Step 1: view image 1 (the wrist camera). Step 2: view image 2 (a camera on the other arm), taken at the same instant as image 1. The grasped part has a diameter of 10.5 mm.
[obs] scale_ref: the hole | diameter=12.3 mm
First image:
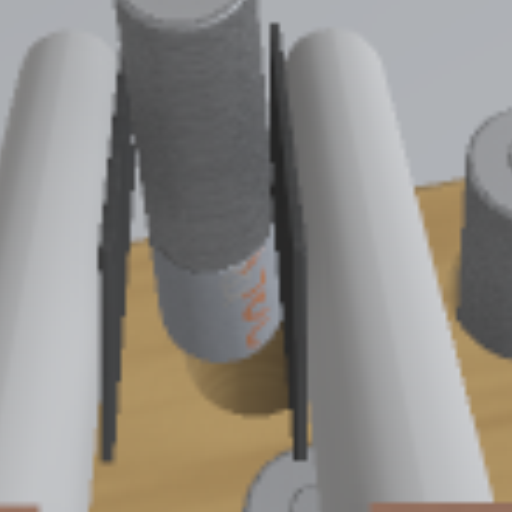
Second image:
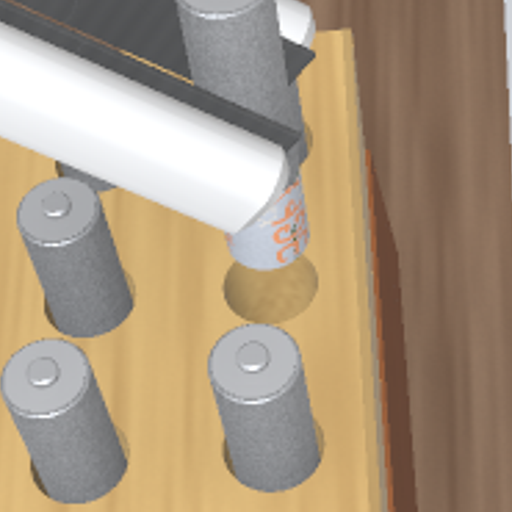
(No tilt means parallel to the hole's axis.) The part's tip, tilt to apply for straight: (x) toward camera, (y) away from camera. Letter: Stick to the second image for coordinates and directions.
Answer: y
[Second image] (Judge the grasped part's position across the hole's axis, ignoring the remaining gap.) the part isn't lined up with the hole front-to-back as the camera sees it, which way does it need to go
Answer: forward, toward the camera
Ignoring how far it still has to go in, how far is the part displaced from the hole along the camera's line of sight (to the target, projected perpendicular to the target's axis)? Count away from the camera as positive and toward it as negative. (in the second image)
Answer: +2.5 mm
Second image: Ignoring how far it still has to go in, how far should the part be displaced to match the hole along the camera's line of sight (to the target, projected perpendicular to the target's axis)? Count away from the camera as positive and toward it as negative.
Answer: -2.5 mm
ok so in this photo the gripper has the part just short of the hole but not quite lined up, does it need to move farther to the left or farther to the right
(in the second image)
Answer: farther to the left
